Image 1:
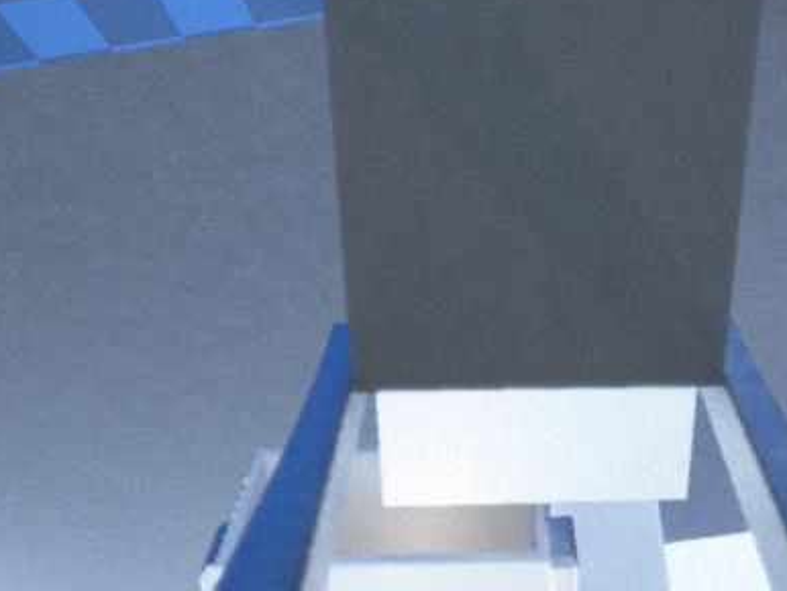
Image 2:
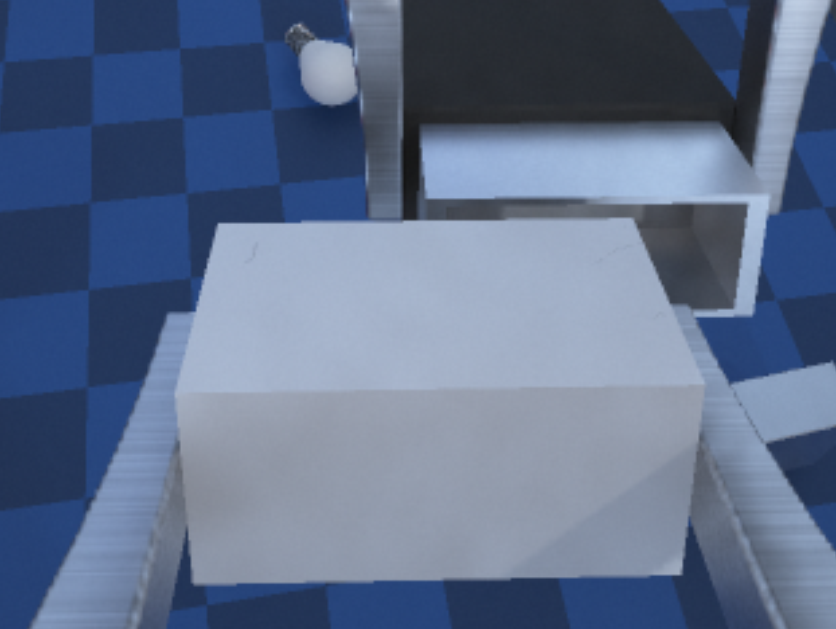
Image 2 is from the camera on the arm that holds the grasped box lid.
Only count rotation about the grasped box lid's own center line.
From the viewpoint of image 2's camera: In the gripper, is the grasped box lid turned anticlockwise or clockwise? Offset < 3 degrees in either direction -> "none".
none
